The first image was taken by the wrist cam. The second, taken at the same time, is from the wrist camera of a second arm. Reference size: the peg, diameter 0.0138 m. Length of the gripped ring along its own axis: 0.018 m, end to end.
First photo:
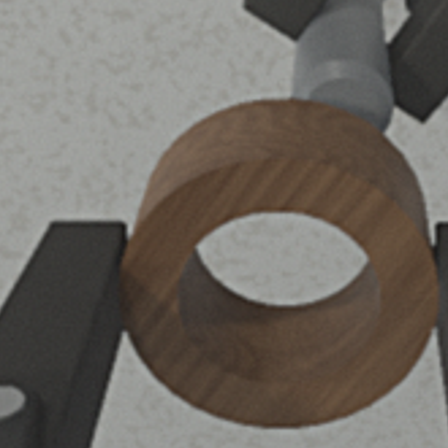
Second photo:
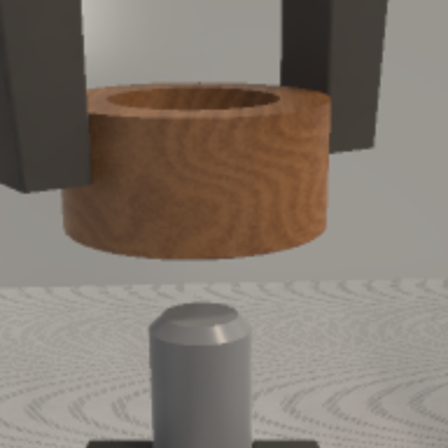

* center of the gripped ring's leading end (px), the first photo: (284, 227)
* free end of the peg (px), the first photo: (342, 113)
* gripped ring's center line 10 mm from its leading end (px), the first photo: (281, 267)
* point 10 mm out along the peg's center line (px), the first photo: (342, 145)
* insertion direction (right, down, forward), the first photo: [-0.01, -0.41, 0.91]
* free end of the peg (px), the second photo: (200, 314)
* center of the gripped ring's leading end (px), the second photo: (195, 224)
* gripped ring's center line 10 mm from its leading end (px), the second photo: (194, 154)
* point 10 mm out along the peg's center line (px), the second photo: (198, 240)
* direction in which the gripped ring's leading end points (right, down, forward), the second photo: [0.00, 0.93, 0.38]
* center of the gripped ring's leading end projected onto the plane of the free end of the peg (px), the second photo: (197, 281)
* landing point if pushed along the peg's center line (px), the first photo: (286, 197)
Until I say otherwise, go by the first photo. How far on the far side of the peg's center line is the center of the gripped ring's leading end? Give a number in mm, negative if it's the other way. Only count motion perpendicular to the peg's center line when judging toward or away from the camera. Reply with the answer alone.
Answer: 12.9
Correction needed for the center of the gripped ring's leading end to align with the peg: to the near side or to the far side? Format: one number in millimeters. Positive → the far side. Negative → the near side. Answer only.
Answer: -12.9
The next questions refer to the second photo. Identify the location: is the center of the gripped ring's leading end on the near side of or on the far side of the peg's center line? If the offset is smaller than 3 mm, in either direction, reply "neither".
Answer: far side
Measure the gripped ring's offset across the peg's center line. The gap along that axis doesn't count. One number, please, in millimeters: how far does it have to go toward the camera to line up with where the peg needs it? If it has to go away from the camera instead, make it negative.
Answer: +14.6 mm
